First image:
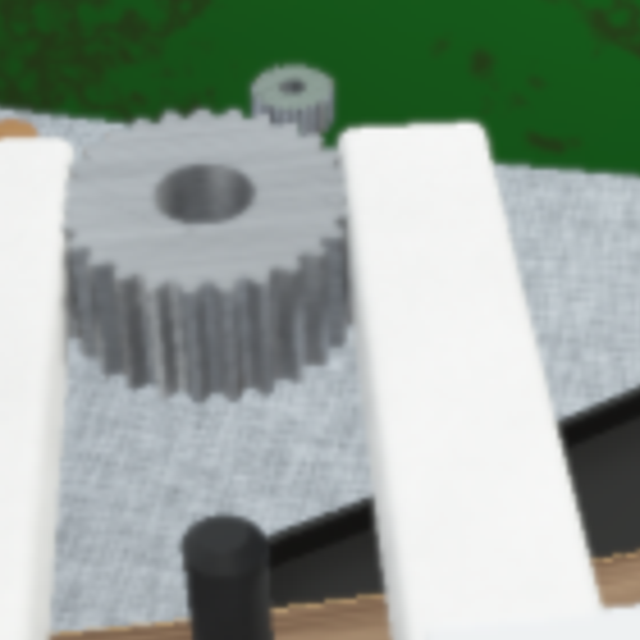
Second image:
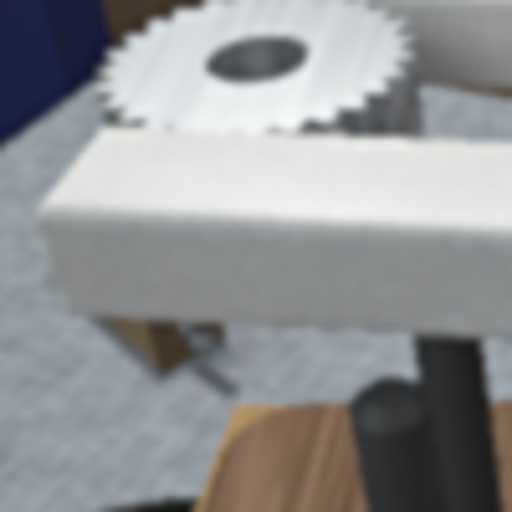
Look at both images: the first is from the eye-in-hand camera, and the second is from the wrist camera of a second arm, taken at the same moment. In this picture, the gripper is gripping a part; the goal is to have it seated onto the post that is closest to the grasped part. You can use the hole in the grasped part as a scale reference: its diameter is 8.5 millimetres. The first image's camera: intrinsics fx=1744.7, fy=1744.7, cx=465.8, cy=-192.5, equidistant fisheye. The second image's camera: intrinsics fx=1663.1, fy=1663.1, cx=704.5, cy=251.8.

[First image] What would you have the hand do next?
Shift the part 1 mm to the left and 7 mm toward the viewer. Then slide it straight on.

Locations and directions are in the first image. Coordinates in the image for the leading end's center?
(212, 303)

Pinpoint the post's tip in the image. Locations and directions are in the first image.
(222, 533)

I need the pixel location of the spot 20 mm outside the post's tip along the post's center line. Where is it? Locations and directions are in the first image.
(208, 377)

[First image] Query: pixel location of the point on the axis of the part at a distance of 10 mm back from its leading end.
(205, 212)

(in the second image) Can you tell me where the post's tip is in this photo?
(388, 392)

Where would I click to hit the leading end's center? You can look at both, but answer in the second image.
(282, 181)

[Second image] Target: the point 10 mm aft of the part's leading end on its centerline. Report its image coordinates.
(262, 80)

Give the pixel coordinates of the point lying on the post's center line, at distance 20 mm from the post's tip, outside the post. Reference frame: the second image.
(358, 214)

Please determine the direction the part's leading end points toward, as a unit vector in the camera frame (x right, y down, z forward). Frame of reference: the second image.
[0.02, 0.82, 0.58]

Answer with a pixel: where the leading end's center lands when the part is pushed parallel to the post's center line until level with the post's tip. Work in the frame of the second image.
(322, 384)

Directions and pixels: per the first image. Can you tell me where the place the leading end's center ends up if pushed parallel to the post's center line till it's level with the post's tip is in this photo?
(226, 483)
